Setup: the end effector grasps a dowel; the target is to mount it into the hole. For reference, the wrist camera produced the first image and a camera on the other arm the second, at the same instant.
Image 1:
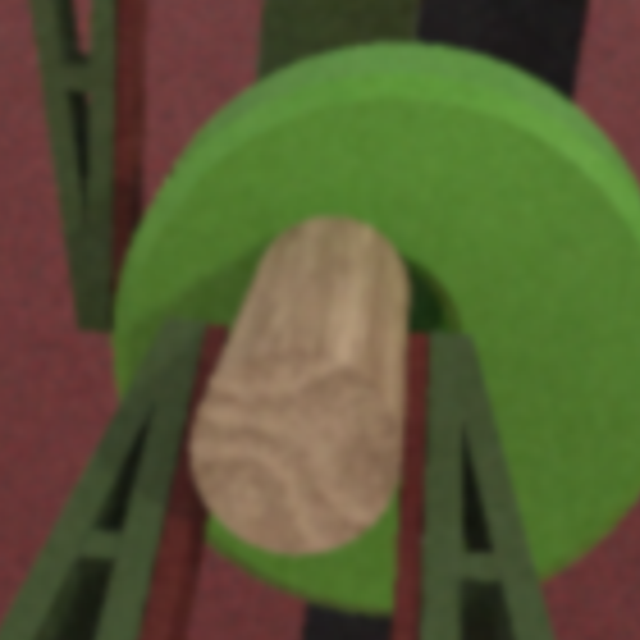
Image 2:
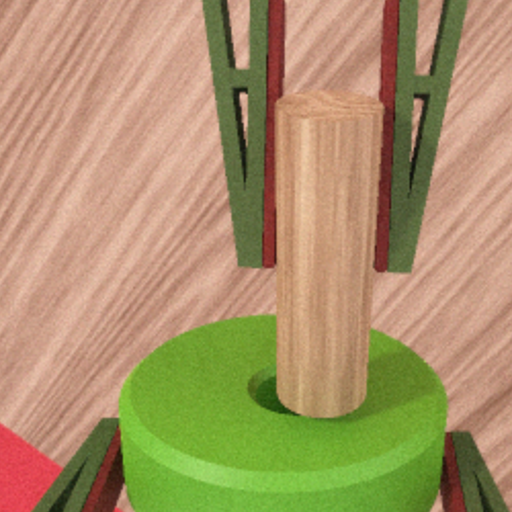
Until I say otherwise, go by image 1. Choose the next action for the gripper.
Swing the dowel's back end 5 degrees further from the camera, pivoting on its tip. Shift the dowel 4.0 mm to the right and 4.7 mm further from the camera. Then slide it straight in.
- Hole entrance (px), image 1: (370, 337)
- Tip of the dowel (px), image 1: (331, 291)
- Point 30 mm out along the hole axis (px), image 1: (355, 477)
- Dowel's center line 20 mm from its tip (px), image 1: (318, 351)
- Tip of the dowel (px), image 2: (321, 390)
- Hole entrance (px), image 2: (299, 386)
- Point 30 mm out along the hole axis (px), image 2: (303, 207)
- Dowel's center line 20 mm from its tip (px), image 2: (324, 274)
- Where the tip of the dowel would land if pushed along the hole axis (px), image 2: (321, 404)
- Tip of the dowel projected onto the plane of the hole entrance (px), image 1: (333, 282)
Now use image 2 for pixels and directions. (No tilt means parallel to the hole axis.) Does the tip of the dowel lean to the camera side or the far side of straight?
It leans to the far side, by 5°.
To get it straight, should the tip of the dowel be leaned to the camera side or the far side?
Lean it 5° to the camera side.
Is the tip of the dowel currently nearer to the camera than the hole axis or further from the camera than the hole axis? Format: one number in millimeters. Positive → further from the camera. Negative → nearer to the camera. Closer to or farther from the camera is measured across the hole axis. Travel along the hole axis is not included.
-5.2
